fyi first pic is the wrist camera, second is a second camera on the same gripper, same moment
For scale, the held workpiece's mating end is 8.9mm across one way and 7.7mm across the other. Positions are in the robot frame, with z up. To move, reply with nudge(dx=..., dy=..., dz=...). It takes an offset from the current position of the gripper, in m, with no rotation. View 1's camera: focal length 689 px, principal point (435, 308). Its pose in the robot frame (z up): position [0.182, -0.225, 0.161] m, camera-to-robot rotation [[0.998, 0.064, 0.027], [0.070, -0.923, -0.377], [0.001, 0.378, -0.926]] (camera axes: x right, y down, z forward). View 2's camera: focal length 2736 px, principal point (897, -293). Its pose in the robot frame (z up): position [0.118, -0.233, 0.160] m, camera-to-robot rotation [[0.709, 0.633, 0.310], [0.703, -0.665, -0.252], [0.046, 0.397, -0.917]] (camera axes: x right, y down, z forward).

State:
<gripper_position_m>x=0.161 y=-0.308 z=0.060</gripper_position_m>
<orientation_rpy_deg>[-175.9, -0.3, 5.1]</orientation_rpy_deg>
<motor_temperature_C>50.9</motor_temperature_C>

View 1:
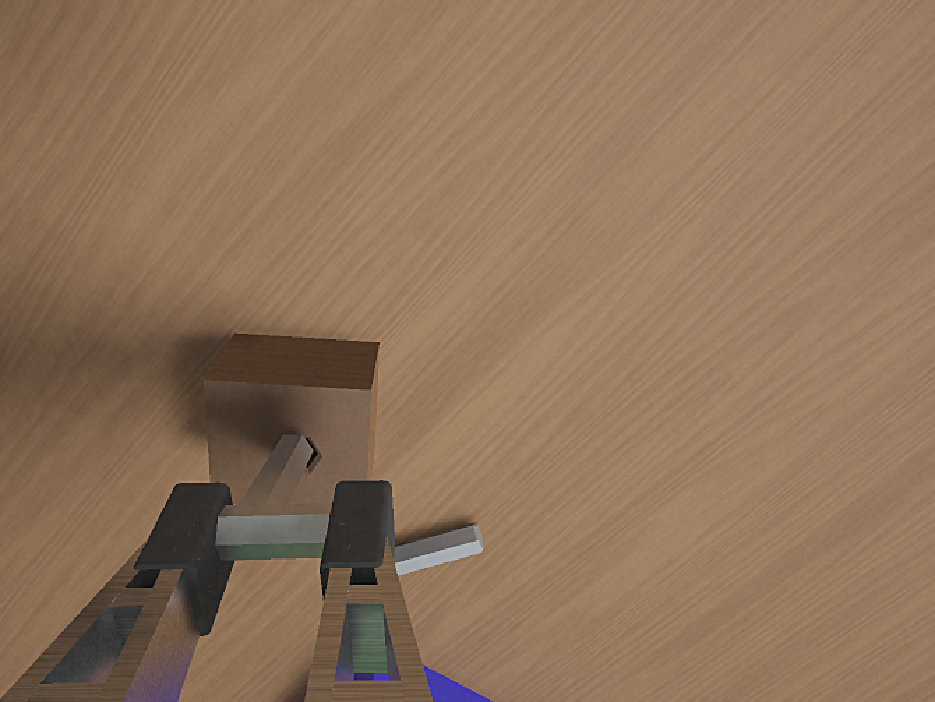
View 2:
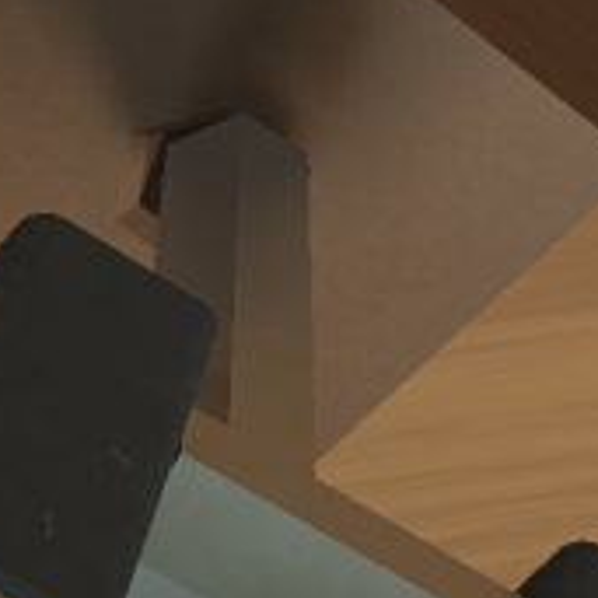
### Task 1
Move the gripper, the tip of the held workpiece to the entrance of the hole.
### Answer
nudge(dx=0.000, dy=-0.003, dz=-0.002)
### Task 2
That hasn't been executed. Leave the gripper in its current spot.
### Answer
nudge(dx=0.000, dy=0.000, dz=0.000)
